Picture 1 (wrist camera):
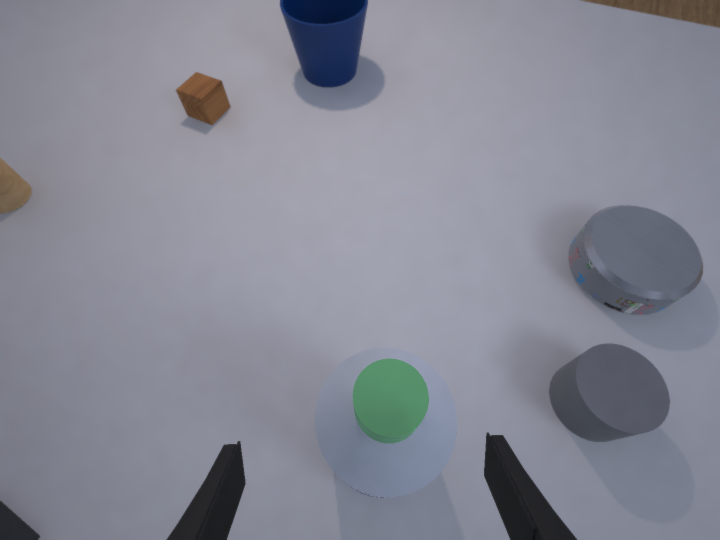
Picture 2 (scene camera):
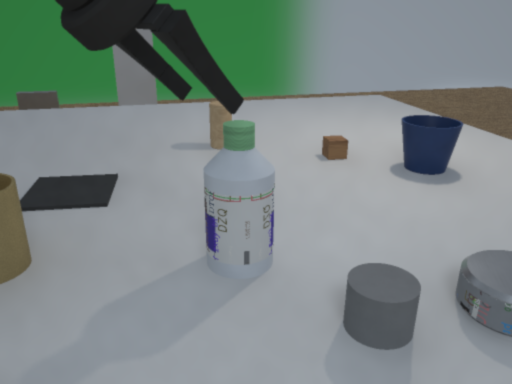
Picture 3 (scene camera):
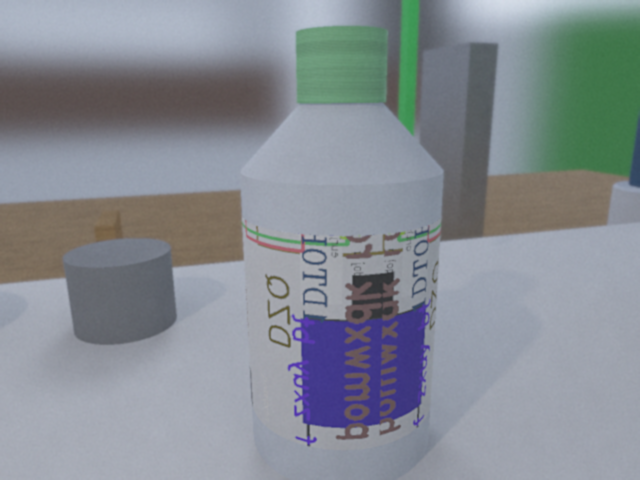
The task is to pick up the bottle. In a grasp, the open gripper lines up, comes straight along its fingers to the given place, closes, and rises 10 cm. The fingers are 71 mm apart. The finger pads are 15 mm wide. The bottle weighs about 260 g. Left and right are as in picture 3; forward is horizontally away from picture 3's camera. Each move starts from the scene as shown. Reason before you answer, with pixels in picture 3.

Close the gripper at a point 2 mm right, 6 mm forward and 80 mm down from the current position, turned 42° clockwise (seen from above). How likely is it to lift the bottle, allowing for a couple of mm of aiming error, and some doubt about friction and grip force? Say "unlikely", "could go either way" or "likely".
Open fingertips: (396, 193) and (434, 237)
Their height above the table: 80 mm
Way in: a finger hits the bottle at (422, 216).
Answer: unlikely

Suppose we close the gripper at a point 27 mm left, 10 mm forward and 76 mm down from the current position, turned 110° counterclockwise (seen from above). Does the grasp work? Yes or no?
Open fingertips: (277, 216) and (367, 183)
Their height above the table: 84 mm
Way in: a finger hits the bottle at (241, 173).
Answer: No

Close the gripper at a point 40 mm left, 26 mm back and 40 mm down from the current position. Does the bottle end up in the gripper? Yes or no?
Open fingertips: (217, 97) and (382, 94)
Their height above the table: 119 mm
Way in: clear.
The fingers overlap it by 34 mm from their tips.
Width at the pads: 27 mm
Once gripped, the pads press on it head-on.
Weight: about 260 g
Center of mass: (340, 285)
The pads can hold that.
Answer: Yes

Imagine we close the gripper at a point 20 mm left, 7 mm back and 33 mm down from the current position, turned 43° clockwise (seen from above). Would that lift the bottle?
Open fingertips: (361, 62) and (348, 76)
Their height above the table: 127 mm
Way in: clear.
The fingers overlap it by 15 mm from their tips.
Width at the pads: 27 mm
Once gripped, the pads press on it head-on.
Weight: about 260 g
Center of mass: (340, 285)
The pads can hold that.
Answer: Yes

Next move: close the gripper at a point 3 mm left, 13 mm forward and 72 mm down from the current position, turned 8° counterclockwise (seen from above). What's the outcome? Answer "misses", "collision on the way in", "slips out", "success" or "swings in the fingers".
Open fingertips: (319, 177) and (486, 197)
Their height above the table: 88 mm
Way in: clear.
The fingers overlap it by 10 mm from their tips.
They meet a corner or a slope.
That's too steep for friction to hold.
Answer: slips out

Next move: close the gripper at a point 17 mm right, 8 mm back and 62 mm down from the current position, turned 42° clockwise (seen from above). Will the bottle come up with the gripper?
Open fingertips: (439, 154) and (505, 183)
Their height above the table: 98 mm
Way in: clear.
Between the pads: nothing. They close 6 mm short of it.
Answer: No.
